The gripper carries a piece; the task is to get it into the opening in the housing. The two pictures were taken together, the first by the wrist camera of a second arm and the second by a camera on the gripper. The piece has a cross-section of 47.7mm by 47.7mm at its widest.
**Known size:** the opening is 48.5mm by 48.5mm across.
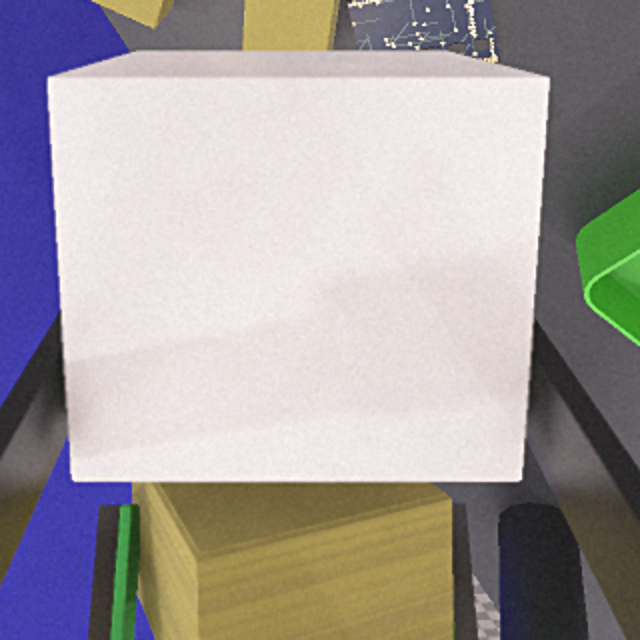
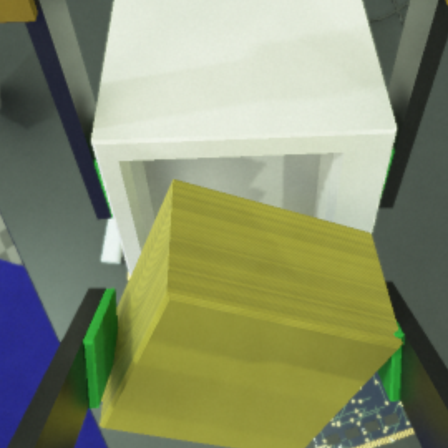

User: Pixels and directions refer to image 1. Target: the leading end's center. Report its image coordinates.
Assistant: (277, 466)
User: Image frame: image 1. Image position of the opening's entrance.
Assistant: (277, 381)
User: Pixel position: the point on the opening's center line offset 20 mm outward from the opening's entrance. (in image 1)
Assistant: (277, 473)
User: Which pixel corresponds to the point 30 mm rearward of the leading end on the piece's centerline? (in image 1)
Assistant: (280, 615)
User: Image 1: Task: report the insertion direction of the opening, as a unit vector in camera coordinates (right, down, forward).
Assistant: [0.00, -0.98, -0.20]
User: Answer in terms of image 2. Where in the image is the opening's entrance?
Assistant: (234, 224)
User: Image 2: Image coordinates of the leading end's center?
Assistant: (236, 272)
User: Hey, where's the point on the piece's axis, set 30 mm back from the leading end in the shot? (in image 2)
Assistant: (241, 382)
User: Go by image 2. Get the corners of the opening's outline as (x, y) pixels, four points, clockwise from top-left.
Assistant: (128, 166), (335, 158), (319, 269), (154, 276)
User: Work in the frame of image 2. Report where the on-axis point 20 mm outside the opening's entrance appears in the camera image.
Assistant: (236, 290)
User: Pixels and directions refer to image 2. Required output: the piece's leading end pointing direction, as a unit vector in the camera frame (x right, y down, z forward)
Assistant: [-0.04, -0.65, 0.76]
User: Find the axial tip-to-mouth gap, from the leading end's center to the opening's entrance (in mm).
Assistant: 17 mm
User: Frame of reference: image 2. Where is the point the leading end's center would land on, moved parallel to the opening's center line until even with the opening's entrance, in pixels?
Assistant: (234, 217)
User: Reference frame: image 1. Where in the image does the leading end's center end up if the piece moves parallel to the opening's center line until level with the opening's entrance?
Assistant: (277, 388)
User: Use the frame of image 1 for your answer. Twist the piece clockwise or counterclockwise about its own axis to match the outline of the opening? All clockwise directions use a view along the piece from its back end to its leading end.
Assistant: Counterclockwise
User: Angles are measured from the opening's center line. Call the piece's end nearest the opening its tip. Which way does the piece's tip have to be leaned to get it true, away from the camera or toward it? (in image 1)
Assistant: Toward
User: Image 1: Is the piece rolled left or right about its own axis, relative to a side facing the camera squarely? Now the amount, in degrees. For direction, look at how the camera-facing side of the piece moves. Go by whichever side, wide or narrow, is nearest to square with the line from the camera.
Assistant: Right, 23°
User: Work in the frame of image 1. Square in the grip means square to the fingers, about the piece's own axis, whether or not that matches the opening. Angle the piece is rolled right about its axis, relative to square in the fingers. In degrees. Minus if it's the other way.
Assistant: 22
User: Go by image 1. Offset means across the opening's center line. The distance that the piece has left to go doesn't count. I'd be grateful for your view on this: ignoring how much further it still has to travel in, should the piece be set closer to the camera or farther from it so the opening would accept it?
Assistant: farther
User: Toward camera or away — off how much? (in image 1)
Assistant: 3 mm toward the camera.
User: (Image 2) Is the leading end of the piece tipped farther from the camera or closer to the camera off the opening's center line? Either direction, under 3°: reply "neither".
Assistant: Farther
